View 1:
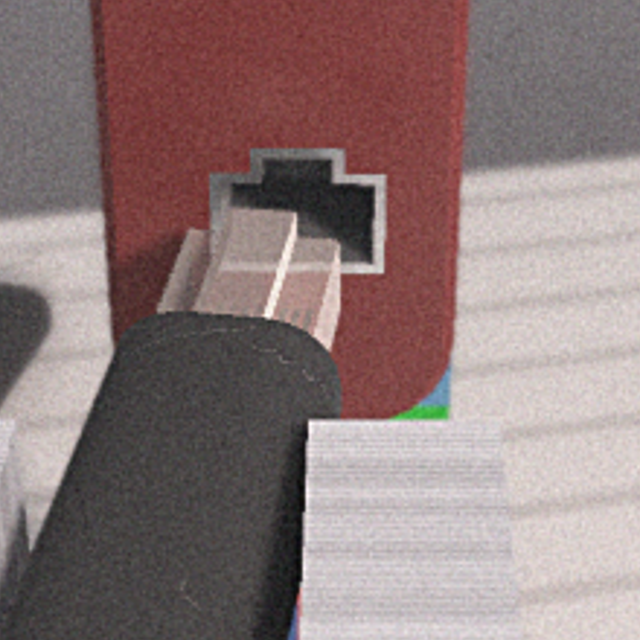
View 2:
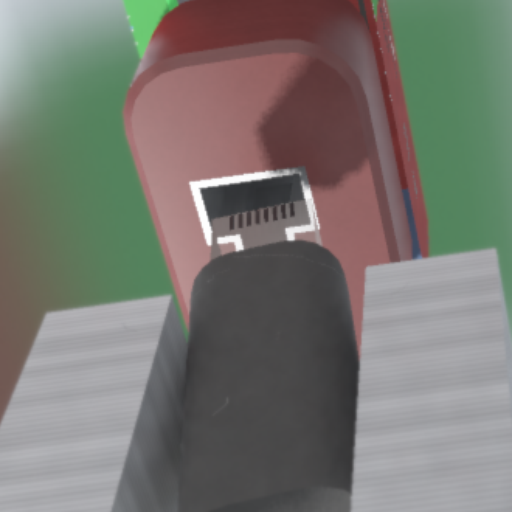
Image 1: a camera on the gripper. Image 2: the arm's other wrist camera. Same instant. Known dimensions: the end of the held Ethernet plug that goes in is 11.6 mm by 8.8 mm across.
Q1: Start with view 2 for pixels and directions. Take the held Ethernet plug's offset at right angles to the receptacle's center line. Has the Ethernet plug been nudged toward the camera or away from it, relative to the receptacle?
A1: Toward it
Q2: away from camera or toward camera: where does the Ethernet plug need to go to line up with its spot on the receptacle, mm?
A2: away from camera, 1.1 mm
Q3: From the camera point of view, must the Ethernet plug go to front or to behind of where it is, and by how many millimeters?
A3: To behind, 1.1 mm
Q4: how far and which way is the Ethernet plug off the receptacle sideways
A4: 2.0 mm right
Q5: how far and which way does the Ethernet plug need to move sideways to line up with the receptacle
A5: 2.0 mm left
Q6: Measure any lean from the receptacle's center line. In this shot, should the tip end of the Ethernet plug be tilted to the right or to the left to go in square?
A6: It should be tilted to the right.
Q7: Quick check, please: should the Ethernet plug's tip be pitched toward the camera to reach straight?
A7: Yes
